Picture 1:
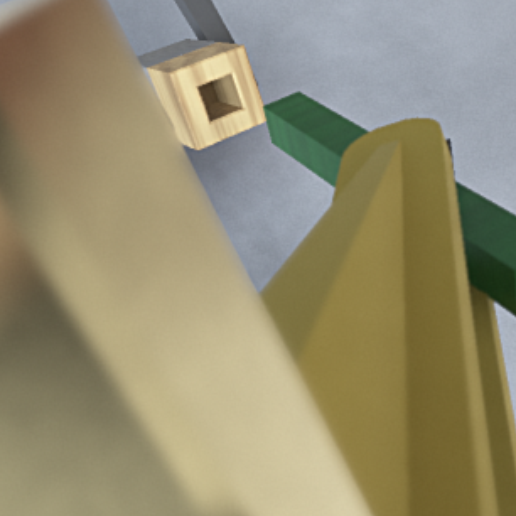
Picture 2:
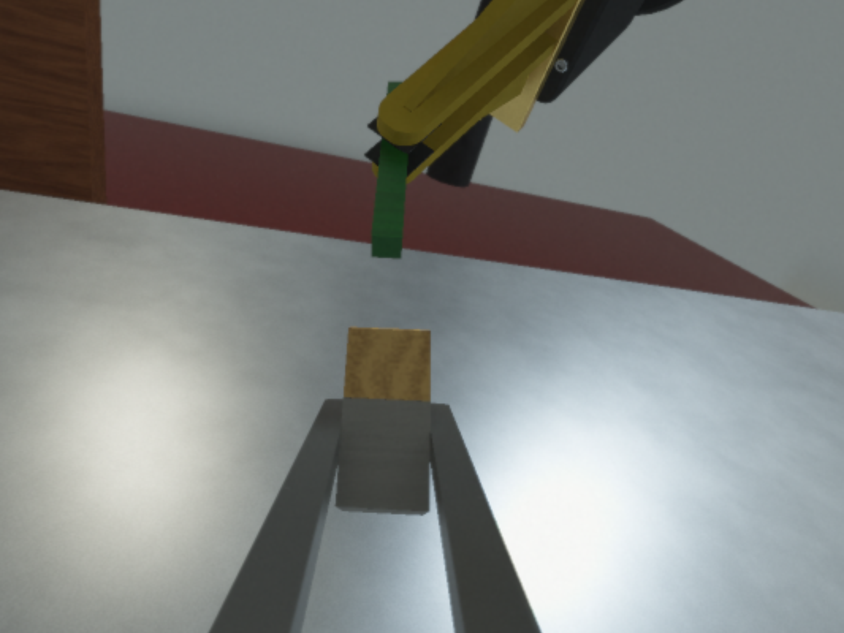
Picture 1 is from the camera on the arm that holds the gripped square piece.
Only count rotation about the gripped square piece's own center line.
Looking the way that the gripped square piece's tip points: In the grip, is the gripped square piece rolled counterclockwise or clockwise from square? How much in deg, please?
6° clockwise
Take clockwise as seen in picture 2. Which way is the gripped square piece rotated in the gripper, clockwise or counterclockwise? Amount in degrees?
6° counterclockwise
